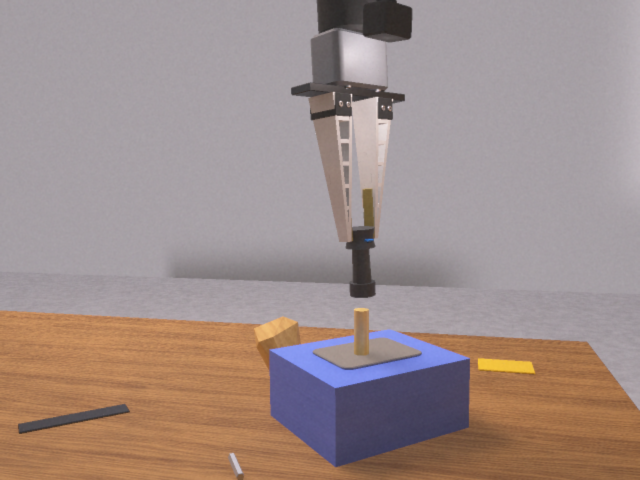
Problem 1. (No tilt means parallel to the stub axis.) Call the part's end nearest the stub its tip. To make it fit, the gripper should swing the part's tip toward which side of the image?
Left

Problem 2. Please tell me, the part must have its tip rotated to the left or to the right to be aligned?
To the left.
